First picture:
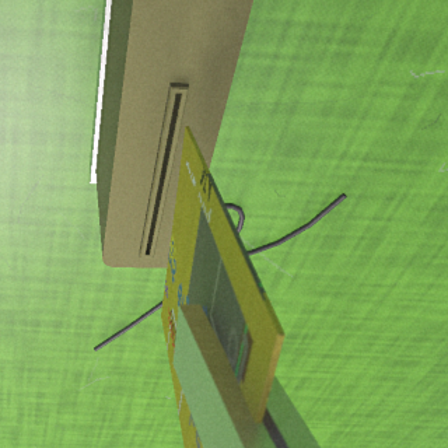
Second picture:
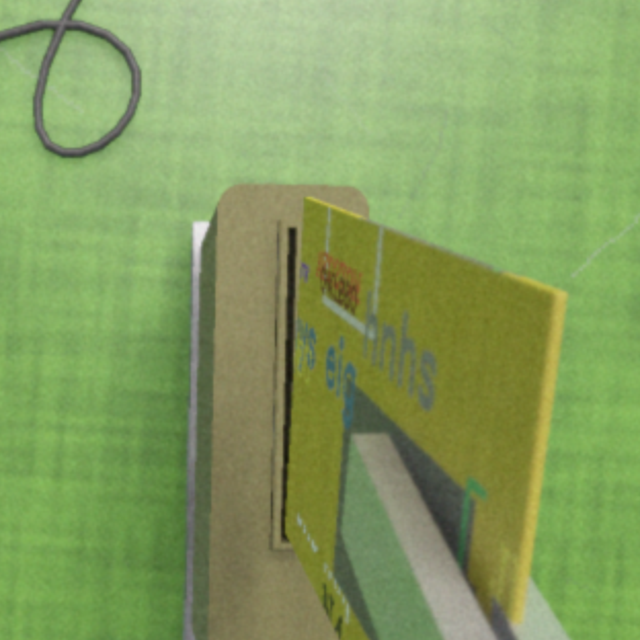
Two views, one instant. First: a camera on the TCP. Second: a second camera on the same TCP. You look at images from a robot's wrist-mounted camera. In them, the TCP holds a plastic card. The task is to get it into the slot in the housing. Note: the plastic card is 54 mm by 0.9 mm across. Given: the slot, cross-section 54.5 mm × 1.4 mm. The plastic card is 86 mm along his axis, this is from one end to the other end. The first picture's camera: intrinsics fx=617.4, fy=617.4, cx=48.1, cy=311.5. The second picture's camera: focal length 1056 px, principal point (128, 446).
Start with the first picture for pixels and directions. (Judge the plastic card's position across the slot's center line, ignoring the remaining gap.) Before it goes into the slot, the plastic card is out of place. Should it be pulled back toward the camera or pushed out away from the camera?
Pulled back
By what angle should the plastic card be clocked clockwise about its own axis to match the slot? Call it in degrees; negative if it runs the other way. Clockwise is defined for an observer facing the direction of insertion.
1.1
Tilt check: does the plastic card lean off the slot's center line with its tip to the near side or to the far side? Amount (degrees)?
16.4° to the far side
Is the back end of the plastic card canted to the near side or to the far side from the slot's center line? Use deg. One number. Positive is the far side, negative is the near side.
-16.4
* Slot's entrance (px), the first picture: (161, 184)
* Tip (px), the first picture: (173, 229)
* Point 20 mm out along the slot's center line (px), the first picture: (170, 232)
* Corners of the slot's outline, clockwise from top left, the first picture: (175, 96), (181, 97), (150, 252), (145, 252)
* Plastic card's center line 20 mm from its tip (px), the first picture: (183, 266)
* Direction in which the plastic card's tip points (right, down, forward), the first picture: [0.05, -0.55, 0.84]
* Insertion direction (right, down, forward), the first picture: [0.00, -0.76, 0.65]
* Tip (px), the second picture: (296, 372)
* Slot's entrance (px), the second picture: (288, 385)
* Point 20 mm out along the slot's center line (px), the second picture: (308, 381)
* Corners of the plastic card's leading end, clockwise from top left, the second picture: (303, 206), (309, 206), (290, 523), (285, 523)
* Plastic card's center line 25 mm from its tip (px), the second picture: (334, 416)
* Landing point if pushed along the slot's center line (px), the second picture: (280, 376)
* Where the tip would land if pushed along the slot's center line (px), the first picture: (165, 188)
